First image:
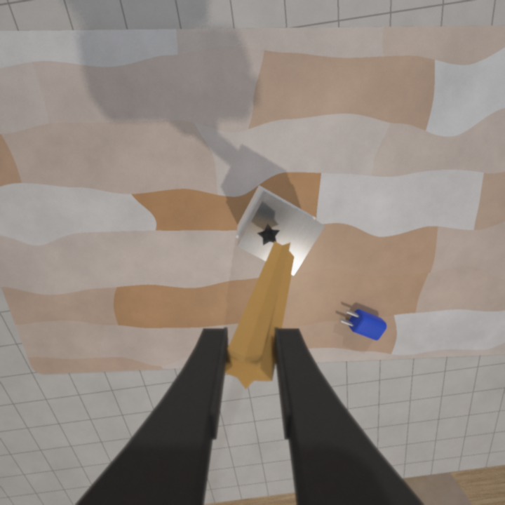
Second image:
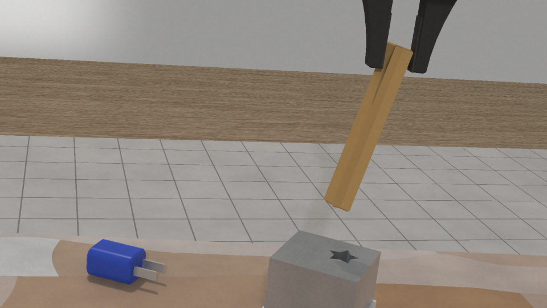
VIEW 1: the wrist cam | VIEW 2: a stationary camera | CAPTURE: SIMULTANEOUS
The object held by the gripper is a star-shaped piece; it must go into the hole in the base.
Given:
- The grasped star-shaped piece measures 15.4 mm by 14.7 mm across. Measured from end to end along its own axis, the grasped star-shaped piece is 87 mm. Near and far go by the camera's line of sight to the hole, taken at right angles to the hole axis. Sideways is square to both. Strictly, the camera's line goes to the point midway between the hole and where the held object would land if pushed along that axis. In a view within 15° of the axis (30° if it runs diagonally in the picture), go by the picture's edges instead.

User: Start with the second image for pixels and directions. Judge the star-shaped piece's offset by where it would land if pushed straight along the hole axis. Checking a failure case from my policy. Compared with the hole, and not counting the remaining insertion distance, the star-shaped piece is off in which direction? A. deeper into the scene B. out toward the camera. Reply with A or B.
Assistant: A

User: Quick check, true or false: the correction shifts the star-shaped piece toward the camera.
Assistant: True

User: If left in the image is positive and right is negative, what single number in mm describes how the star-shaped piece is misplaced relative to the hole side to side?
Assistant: +6.3 mm

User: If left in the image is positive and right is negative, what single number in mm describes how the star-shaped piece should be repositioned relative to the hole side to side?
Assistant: -6.3 mm

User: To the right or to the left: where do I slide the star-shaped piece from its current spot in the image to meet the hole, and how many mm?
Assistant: To the right, 6.3 mm

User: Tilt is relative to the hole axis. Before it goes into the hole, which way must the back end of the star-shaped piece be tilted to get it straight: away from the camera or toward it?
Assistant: The back end must be tilted 9° toward the camera.

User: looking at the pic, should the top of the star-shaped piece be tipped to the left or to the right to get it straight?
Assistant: left

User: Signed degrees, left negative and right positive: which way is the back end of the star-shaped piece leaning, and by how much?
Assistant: +13°
